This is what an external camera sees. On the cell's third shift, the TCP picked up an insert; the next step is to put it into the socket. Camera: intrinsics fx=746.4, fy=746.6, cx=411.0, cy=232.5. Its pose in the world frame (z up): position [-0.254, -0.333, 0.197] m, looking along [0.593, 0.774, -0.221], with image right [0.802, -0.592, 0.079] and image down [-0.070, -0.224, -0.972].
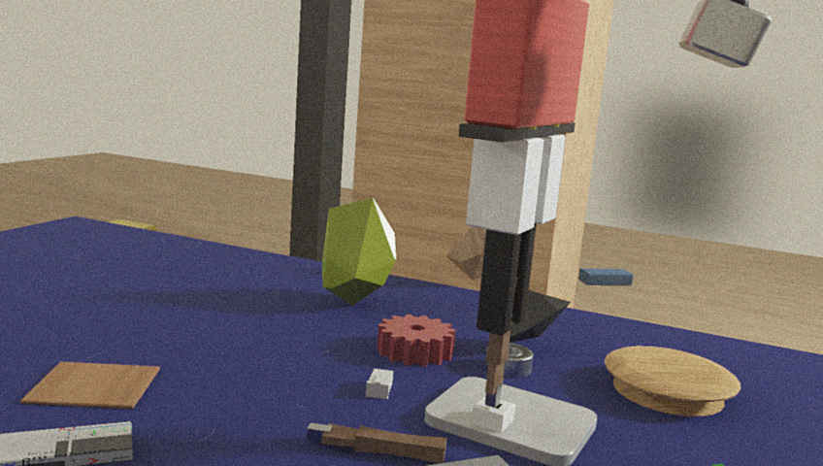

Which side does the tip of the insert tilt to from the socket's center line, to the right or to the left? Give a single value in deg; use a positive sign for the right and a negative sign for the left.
0

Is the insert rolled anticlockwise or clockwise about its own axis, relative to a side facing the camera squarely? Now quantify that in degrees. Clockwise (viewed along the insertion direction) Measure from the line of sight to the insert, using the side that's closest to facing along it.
Can't tell exactly from this view: somewhere between 55° clockwise and 15° clockwise. I'd look again from closer, or from another side.

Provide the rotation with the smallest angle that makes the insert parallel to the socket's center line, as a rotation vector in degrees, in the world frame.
[0, 0, 0]

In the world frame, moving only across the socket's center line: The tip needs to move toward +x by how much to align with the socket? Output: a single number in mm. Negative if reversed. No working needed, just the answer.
+4

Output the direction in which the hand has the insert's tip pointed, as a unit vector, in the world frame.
[0.00, 0.00, -1.00]

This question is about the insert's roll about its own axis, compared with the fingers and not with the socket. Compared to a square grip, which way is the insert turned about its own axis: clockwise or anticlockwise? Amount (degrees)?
Hard to tell from this view: probably between 19° clockwise and 22° anticlockwise. A closer look or another angle would help.

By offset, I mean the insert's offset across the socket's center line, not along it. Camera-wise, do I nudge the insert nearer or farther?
farther

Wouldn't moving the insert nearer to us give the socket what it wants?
No

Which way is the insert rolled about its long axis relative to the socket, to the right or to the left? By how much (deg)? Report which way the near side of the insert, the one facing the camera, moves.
Can't tell exactly from this view: probably between 23° left and 18° right. A closer look or another angle would help.

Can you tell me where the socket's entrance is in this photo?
[494, 404]

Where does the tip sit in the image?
[492, 404]

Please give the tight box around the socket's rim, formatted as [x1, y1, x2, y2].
[486, 400, 502, 409]

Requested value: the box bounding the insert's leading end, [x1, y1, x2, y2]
[484, 400, 499, 408]

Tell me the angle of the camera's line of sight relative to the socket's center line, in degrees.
65°

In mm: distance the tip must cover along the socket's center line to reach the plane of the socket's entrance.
2 mm

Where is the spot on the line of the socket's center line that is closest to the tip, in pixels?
[494, 401]

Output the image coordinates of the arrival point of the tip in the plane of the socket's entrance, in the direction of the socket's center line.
[491, 407]
